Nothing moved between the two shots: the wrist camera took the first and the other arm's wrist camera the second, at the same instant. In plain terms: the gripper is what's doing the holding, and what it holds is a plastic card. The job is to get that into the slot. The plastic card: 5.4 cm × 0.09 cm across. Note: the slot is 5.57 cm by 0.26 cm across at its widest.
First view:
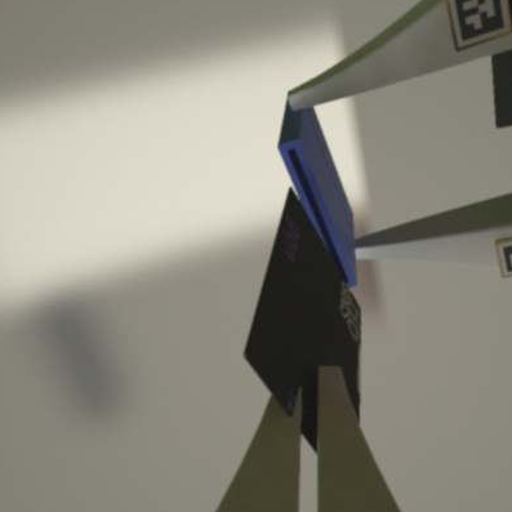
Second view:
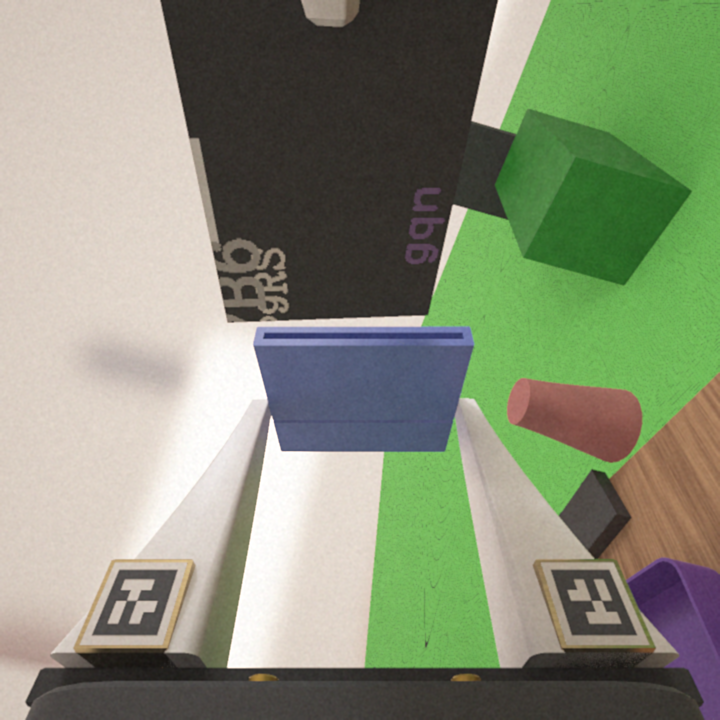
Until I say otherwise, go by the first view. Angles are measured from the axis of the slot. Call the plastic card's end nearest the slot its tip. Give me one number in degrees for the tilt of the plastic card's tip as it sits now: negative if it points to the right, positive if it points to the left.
-3°
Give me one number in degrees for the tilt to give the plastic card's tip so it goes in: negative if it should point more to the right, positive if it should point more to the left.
+3°
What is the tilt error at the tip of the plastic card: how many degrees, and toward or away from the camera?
3° away from the camera
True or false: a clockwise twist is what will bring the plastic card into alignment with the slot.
True
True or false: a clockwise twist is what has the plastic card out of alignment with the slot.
False
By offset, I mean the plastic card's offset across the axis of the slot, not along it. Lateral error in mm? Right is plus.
2.7 mm
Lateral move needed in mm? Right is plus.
-2.7 mm
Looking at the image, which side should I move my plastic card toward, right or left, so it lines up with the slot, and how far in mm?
Left, 2.7 mm
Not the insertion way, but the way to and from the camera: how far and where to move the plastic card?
8.5 mm closer to the camera
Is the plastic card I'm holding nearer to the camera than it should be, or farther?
It's farther than it should be.
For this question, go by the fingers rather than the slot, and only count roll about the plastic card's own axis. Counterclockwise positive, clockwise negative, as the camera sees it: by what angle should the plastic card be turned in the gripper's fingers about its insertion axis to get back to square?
-29°
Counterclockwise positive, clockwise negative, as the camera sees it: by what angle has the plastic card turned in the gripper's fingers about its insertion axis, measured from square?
29°
